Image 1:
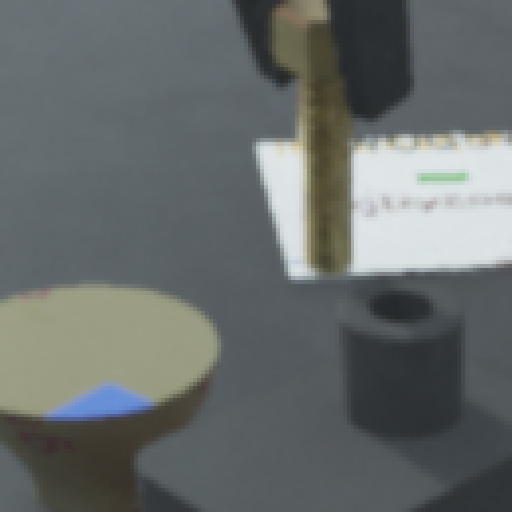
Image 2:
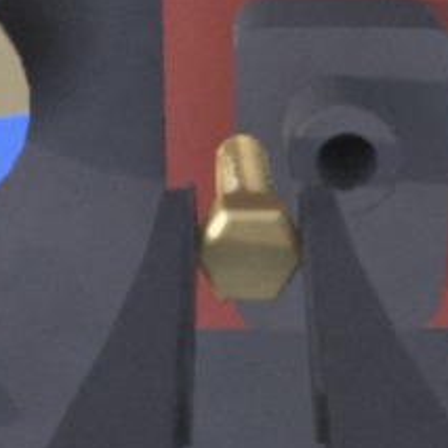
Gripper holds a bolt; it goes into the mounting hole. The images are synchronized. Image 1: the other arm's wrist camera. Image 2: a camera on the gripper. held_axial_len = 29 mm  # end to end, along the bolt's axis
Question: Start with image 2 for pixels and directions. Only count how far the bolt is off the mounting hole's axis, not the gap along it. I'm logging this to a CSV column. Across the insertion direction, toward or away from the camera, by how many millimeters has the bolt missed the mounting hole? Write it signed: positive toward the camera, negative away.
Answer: 2.5
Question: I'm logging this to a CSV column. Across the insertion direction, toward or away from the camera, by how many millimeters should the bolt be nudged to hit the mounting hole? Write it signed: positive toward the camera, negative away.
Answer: -2.5
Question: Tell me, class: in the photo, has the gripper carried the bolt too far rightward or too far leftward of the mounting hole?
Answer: It has carried it too far leftward.
